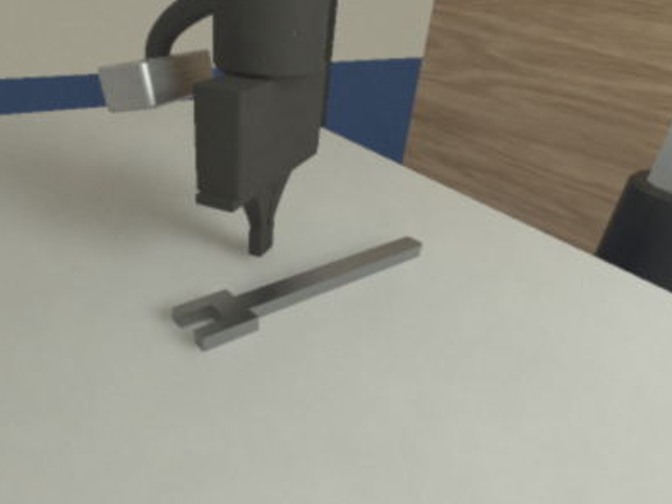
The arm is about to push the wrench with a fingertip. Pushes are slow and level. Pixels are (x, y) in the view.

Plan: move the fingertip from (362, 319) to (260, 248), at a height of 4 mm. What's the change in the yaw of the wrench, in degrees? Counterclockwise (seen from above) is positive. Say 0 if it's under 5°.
27
